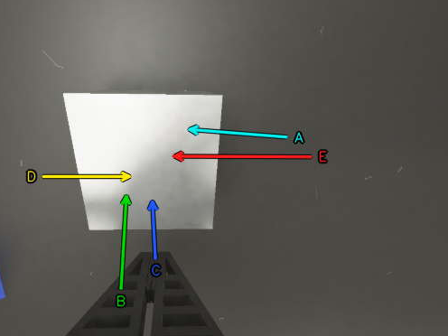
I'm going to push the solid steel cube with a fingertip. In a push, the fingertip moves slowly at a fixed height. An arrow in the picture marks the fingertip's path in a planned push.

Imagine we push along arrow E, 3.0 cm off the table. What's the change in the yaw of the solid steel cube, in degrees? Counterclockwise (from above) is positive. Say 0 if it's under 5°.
0
